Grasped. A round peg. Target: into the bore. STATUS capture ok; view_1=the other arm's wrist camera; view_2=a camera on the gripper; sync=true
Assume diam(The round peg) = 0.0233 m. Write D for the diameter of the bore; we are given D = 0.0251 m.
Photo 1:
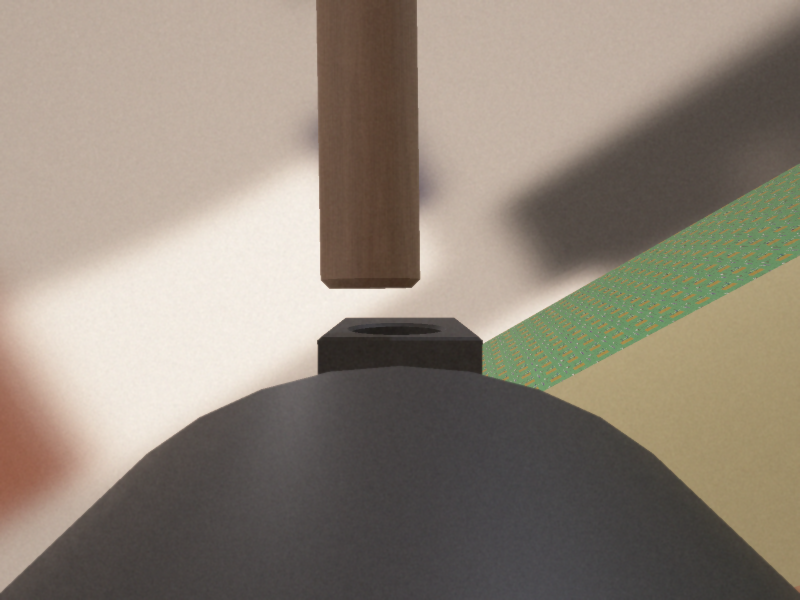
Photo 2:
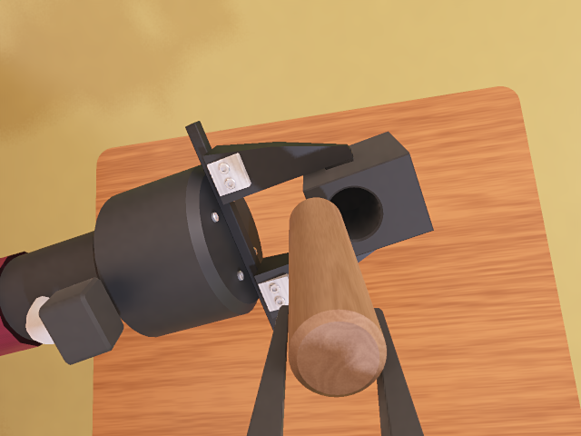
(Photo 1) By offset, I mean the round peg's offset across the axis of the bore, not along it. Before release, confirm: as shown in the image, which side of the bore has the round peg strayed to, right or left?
Left
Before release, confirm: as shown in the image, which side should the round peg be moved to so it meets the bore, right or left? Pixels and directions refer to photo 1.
Right
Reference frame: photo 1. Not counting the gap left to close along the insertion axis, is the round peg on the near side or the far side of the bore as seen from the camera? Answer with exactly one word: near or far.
near
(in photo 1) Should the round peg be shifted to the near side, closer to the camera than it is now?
No
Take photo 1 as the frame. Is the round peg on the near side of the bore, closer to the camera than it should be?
Yes
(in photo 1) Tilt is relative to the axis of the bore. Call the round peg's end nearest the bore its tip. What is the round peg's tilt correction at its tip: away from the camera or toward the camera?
The tip needs 3° away from the camera.
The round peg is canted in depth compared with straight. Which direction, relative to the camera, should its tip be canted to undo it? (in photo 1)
Away from the camera
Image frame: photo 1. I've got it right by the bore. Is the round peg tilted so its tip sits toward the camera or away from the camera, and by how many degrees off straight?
Tip toward the camera, 3°
